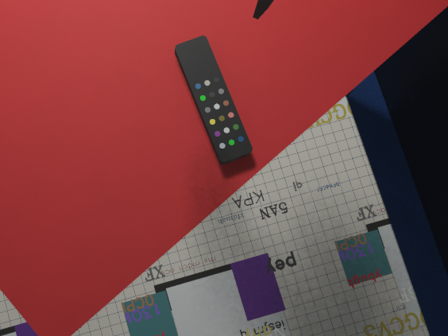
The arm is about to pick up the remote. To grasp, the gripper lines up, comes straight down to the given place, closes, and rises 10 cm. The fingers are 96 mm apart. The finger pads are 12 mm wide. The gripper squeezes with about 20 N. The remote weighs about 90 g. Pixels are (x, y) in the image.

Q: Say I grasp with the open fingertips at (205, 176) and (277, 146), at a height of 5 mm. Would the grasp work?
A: No.
